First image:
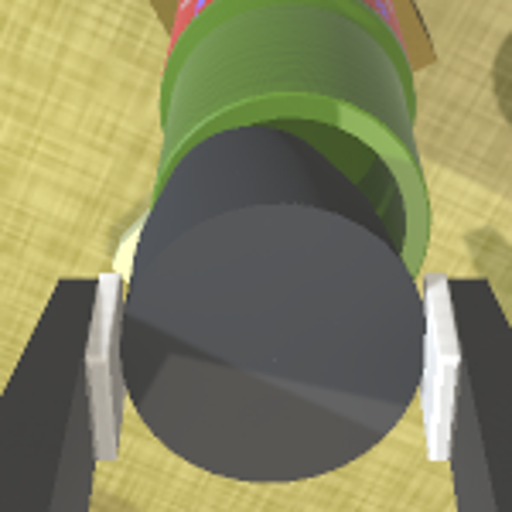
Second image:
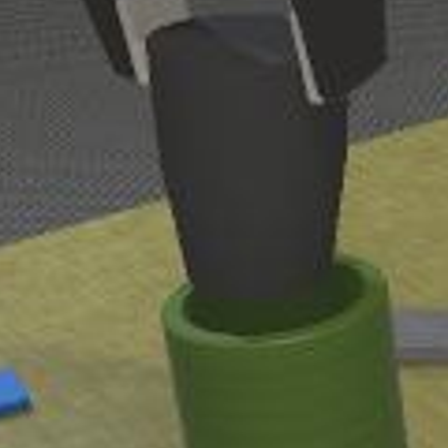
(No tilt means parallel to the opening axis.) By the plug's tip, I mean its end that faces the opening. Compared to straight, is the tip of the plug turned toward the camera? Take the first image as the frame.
No
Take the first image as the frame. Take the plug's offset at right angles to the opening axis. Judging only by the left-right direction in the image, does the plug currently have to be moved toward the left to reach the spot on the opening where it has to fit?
No
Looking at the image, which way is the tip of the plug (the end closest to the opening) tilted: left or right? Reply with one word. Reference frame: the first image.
left
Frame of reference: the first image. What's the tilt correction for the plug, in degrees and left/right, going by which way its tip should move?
4° right
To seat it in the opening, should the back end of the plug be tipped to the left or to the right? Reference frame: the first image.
left
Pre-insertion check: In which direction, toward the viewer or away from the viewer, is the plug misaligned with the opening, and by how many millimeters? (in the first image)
Toward the viewer, 3.0 mm
